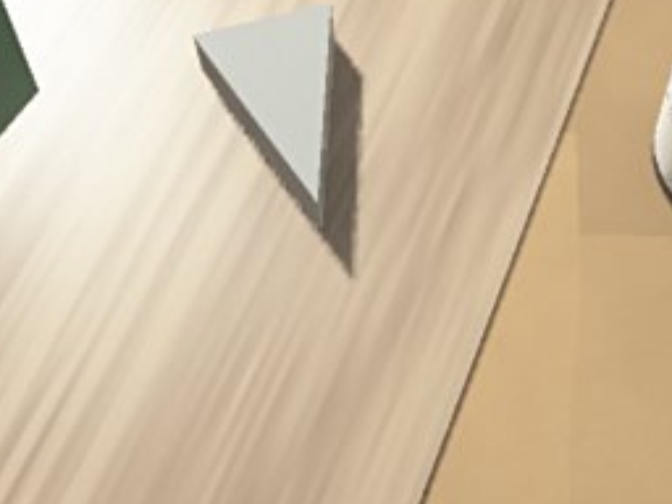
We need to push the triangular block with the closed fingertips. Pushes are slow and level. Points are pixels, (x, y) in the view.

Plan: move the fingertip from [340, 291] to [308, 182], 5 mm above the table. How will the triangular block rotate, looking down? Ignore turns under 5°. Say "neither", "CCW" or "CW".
neither
